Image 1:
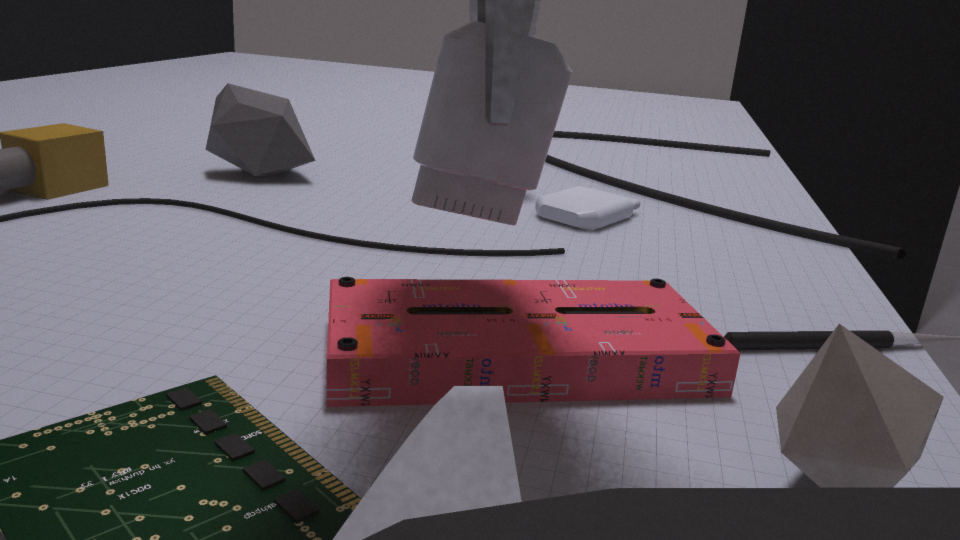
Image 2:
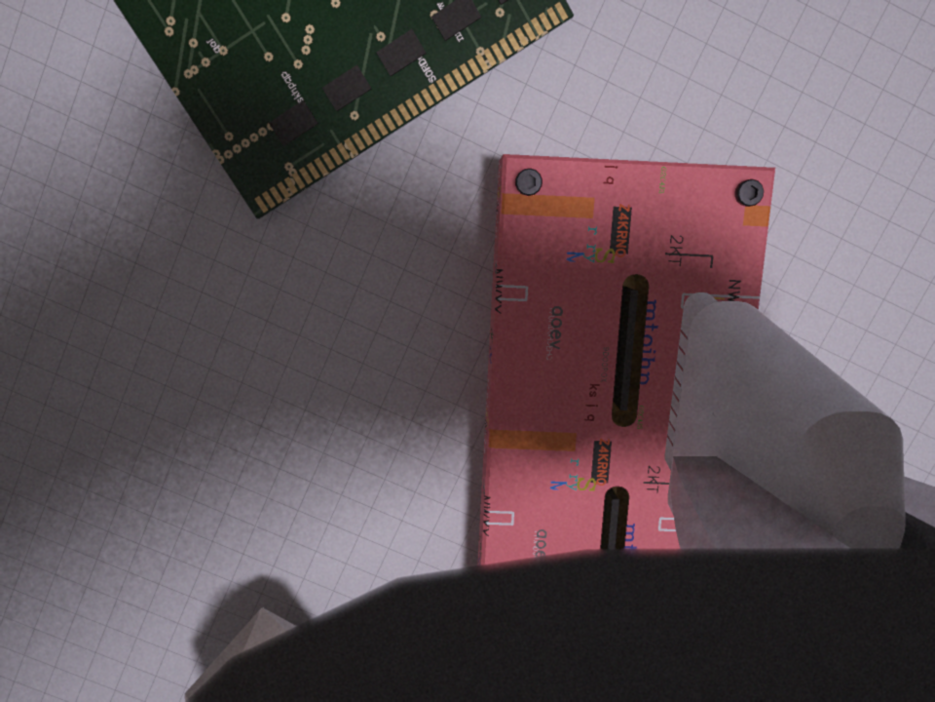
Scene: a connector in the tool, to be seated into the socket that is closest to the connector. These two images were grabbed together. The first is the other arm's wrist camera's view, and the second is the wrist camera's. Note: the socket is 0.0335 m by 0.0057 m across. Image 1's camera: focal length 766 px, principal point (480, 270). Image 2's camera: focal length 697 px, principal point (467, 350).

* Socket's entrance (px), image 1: (460, 310)
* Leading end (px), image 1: (464, 213)
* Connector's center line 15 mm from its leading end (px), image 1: (477, 165)
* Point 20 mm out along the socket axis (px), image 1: (464, 249)
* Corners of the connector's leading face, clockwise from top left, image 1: (411, 199), (512, 221), (516, 226), (413, 204)
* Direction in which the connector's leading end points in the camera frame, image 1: [-0.27, 0.92, 0.30]
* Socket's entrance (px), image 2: (629, 352)
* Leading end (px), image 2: (688, 383)
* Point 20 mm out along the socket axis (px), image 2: (655, 371)
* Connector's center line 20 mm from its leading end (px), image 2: (729, 441)
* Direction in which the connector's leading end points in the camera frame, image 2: [-0.01, -0.38, 0.93]
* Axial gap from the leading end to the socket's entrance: 31 mm
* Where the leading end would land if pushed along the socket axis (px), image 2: (642, 351)
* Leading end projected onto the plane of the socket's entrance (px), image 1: (458, 307)
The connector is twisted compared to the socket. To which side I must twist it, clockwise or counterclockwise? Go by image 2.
Clockwise
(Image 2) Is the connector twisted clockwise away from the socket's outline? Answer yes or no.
No
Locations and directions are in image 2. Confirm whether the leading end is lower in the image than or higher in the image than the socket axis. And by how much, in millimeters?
0 mm
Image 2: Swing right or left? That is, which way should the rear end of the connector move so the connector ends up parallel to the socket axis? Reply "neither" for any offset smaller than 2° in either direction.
neither
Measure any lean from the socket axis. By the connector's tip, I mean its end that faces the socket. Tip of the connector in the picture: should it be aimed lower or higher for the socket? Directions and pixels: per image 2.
lower
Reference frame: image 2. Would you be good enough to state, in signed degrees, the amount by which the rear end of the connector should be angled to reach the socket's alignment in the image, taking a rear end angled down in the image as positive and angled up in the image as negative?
-11.8°
